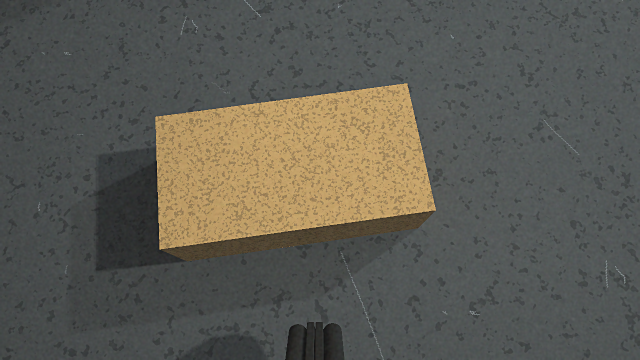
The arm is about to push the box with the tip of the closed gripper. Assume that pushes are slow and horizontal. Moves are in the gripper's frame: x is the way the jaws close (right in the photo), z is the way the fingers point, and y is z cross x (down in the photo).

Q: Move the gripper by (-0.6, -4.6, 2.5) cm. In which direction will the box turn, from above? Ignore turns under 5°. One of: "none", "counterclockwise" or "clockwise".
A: none

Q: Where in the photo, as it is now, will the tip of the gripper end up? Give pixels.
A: (294, 183)

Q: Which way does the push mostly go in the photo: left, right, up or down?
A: up

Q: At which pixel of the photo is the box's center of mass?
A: (293, 175)

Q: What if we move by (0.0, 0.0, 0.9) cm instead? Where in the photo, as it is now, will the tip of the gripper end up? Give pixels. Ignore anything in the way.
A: (316, 338)
